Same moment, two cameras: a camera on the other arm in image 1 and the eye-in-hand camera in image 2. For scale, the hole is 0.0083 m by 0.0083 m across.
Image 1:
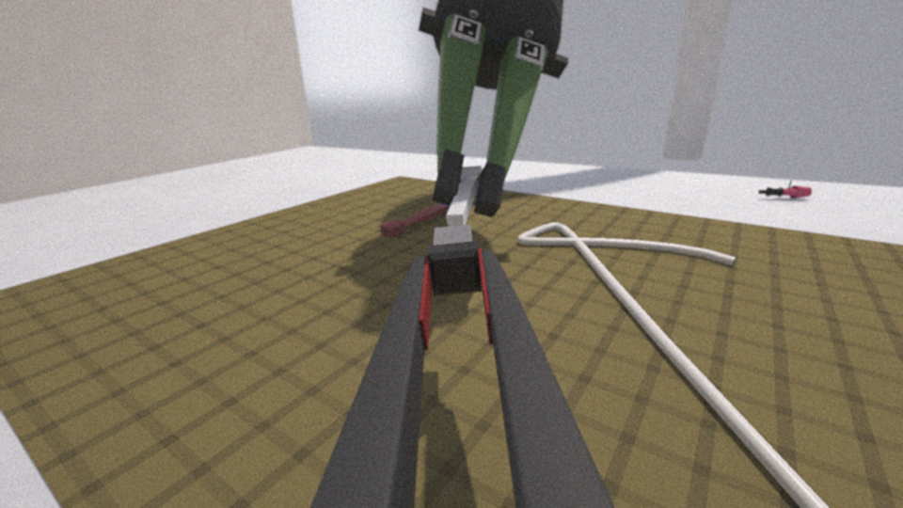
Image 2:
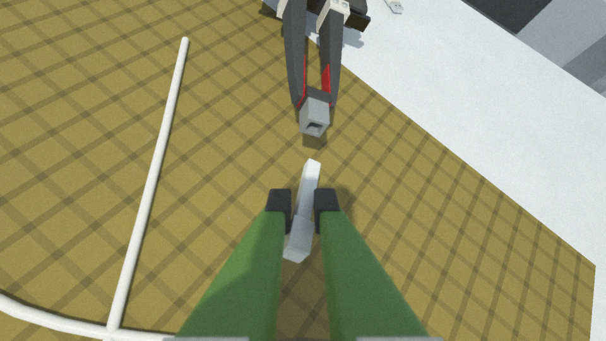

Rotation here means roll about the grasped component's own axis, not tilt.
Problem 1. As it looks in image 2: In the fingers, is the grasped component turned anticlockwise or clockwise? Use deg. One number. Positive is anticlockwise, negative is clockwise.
-25
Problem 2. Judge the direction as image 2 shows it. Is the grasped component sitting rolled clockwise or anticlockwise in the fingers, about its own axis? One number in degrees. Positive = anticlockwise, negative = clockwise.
-25
